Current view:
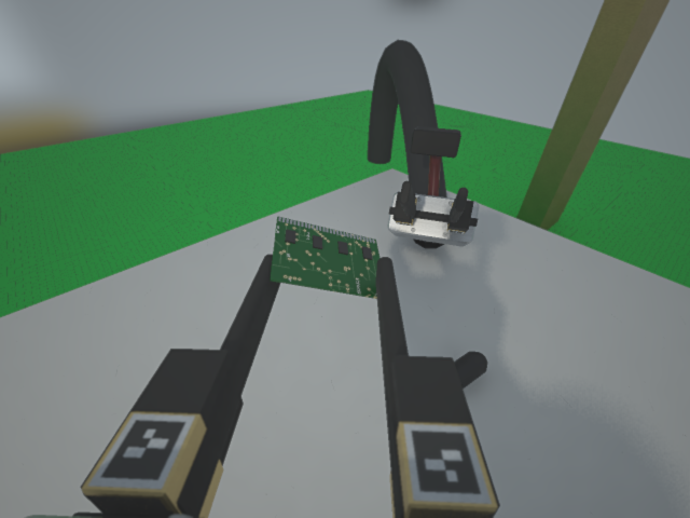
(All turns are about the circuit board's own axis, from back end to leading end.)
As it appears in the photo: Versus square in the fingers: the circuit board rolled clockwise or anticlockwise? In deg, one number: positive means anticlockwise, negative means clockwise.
-21.1
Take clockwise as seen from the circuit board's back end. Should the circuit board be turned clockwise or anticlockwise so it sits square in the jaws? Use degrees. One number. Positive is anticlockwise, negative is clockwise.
21.1
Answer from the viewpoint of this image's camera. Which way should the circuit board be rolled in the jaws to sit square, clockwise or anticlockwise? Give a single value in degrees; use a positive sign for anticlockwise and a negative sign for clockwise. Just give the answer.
21.1
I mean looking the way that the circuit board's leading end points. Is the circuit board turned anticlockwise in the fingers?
no
